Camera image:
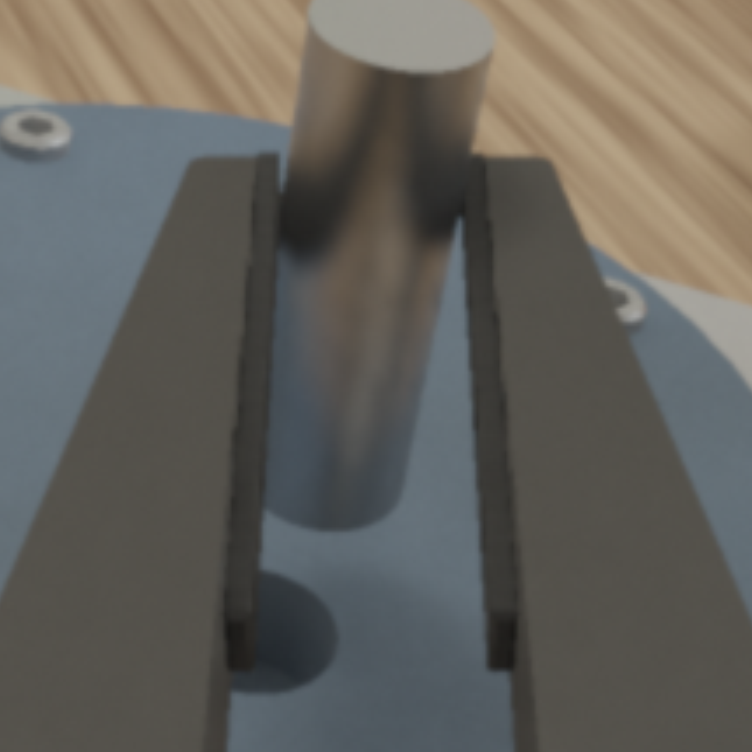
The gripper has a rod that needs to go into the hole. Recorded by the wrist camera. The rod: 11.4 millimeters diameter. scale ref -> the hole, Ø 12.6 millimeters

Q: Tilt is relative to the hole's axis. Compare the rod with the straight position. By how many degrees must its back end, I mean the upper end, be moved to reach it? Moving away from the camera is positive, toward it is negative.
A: +3°
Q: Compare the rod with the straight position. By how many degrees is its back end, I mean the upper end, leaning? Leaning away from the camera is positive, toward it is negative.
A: -3°
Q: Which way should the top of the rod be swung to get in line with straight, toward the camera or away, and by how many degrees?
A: Away from the camera, 3°
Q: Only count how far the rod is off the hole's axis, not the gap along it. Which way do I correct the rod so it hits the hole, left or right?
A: left
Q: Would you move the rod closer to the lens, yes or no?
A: Yes
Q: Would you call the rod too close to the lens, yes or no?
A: No
